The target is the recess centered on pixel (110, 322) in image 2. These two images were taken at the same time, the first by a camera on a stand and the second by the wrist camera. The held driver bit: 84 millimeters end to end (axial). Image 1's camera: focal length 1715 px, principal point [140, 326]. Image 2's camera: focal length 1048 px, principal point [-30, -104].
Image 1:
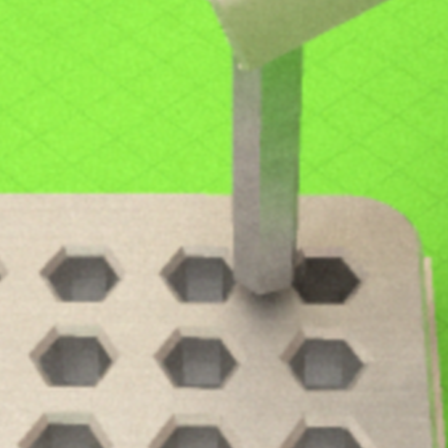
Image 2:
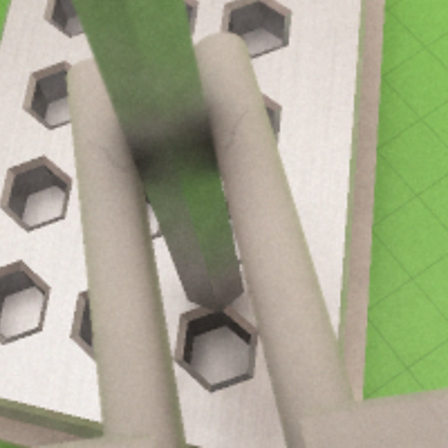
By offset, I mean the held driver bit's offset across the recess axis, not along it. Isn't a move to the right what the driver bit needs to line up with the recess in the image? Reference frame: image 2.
No

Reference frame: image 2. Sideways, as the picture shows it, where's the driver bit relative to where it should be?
Too far right

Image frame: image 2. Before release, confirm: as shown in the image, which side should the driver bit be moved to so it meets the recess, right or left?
Left

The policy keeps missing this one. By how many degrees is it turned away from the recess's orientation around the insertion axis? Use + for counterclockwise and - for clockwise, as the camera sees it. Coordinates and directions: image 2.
20°

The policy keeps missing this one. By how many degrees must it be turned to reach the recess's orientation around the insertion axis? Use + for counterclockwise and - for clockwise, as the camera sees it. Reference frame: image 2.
-20°

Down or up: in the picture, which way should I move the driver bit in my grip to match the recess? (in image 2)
down
